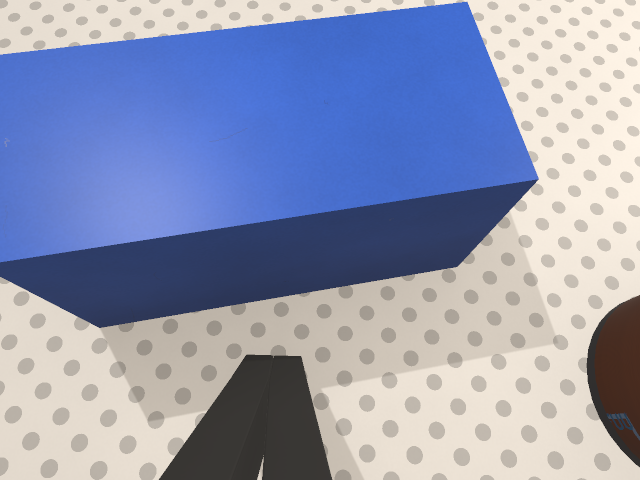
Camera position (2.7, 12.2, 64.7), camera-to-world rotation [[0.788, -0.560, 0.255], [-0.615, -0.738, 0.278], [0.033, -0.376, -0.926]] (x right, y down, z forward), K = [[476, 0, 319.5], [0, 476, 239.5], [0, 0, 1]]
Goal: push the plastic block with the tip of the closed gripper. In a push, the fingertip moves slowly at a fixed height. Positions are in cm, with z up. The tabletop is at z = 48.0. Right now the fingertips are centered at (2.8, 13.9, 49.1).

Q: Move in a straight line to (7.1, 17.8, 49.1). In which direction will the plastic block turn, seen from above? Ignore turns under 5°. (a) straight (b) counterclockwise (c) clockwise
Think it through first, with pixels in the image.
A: The push goes from (273, 384) to (305, 219).
In the image, it goes mostly up.
The center of mass is at (267, 179). Projected to the push's height, it's at (271, 209).
The push's line passes right of the center of mass.
Pushing up, right of the center of mass, turns it counterclockwise.
Answer: b

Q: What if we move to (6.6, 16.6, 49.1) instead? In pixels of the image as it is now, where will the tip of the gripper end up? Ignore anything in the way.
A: (315, 251)

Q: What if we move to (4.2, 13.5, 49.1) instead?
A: (315, 366)

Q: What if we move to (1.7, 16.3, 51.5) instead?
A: (183, 330)
